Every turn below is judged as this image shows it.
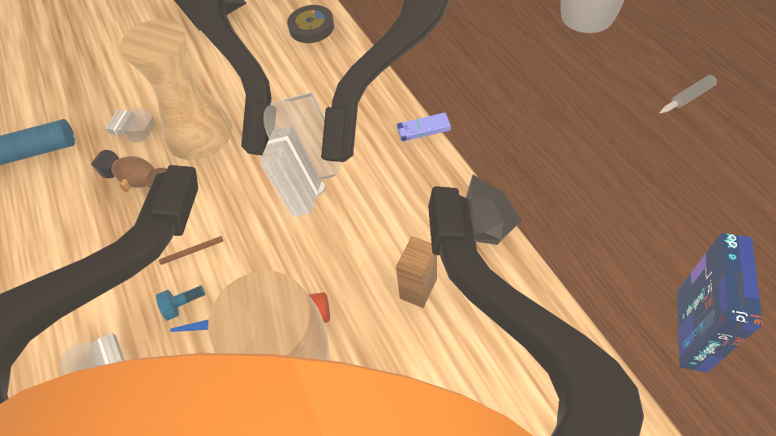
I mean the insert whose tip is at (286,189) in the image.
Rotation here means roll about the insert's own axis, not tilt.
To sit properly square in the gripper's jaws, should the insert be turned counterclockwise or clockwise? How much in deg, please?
16 deg clockwise
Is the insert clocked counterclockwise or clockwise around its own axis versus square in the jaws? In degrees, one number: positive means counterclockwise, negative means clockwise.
16
